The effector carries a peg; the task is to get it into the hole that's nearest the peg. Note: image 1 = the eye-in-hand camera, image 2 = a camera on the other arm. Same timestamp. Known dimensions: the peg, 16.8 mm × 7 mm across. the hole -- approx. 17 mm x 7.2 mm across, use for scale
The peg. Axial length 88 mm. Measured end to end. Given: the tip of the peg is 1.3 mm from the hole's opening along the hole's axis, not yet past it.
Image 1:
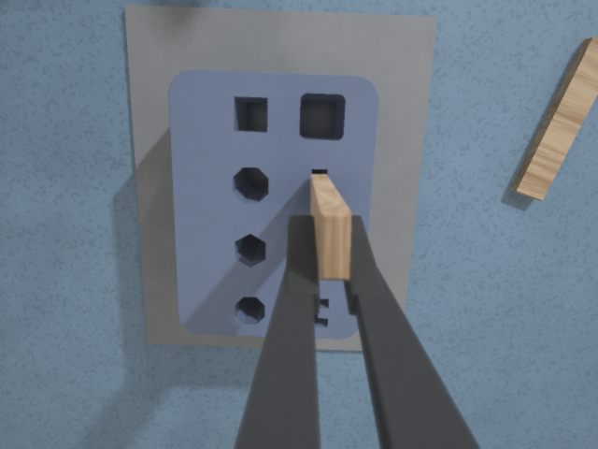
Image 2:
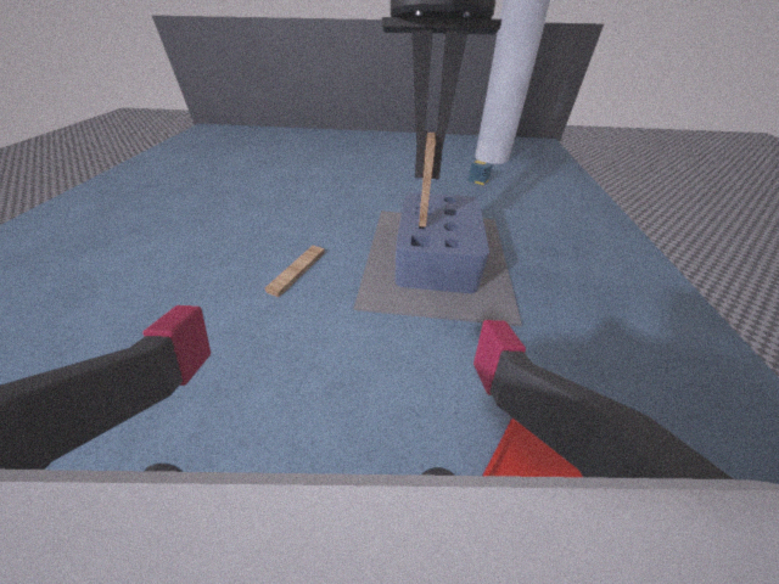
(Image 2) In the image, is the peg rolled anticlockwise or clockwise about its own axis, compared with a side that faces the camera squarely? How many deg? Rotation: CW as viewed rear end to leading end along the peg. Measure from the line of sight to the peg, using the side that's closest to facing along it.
Unclear from this view: probably between 16° clockwise and 19° anticlockwise. A closer look or another angle would help.
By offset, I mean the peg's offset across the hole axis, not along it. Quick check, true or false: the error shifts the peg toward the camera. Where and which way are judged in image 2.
False
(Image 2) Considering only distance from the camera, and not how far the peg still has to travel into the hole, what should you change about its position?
Move it closer to the camera
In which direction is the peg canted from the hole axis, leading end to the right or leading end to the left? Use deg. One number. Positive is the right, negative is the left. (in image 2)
0
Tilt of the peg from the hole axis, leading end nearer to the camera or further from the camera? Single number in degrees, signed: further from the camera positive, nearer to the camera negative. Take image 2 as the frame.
+1
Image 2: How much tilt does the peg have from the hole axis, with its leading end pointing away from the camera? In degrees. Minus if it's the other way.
+1
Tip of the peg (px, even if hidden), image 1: (318, 192)
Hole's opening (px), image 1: (318, 188)
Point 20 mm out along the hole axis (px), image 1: (321, 195)
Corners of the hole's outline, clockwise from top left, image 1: (311, 169), (327, 169), (325, 206), (310, 206)
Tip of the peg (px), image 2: (422, 222)
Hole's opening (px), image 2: (422, 224)
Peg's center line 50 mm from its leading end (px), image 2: (427, 177)
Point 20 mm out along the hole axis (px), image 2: (423, 207)
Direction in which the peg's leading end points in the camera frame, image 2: [-0.01, 0.71, 0.70]
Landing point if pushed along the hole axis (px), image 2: (422, 223)
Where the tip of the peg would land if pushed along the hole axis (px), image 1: (318, 192)
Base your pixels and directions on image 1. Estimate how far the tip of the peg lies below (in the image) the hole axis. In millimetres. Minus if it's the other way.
+2.0
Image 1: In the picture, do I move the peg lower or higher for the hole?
Move it higher in the picture.
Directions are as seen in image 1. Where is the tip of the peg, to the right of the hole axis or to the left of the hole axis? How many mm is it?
Left, 0.2 mm
